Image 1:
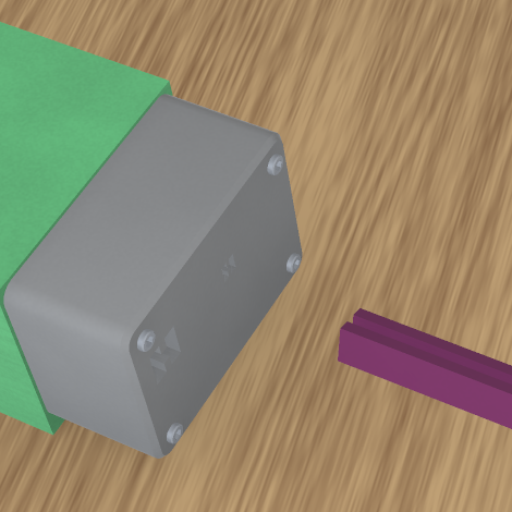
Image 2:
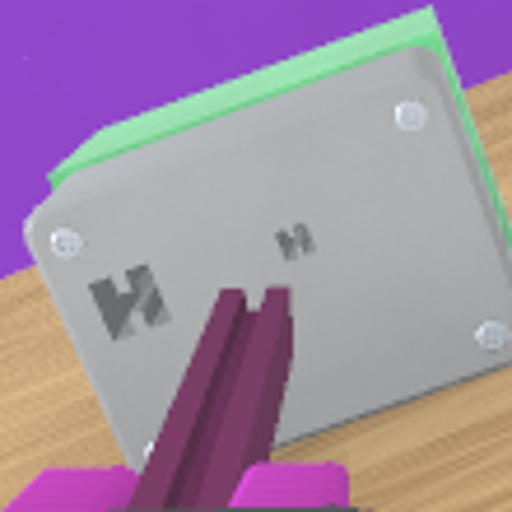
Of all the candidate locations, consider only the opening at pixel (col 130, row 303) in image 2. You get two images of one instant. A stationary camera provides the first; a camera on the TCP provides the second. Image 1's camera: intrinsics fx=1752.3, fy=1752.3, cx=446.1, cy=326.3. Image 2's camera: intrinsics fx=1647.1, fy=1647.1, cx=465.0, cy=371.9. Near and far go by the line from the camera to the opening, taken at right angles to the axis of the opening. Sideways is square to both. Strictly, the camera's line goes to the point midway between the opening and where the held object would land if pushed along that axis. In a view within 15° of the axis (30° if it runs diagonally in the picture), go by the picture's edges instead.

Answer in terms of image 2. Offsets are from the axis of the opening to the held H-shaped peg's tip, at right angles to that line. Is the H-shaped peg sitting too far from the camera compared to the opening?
No
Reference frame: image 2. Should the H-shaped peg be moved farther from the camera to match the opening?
Yes
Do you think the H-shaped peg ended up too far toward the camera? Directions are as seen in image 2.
Yes
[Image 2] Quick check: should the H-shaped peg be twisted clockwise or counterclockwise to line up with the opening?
counterclockwise
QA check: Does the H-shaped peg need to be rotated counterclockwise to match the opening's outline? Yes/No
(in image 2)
Yes
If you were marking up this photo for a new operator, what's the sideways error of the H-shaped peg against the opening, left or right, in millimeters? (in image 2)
Right, 14.9 mm
